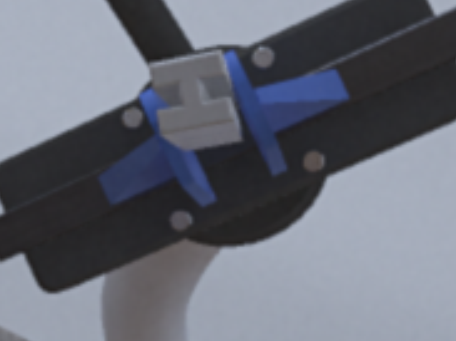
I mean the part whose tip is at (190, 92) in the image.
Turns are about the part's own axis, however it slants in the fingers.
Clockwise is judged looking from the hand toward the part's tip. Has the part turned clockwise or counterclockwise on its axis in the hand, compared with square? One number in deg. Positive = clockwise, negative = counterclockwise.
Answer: -14
